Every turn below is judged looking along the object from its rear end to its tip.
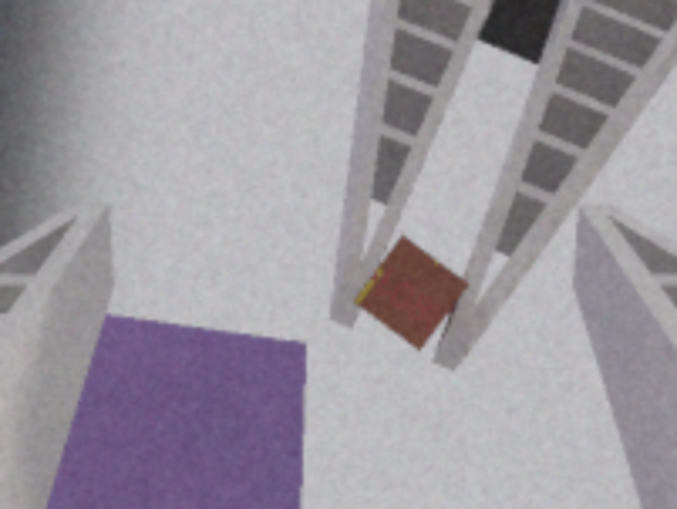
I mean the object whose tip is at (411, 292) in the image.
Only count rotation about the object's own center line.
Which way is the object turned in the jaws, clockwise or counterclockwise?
Counterclockwise
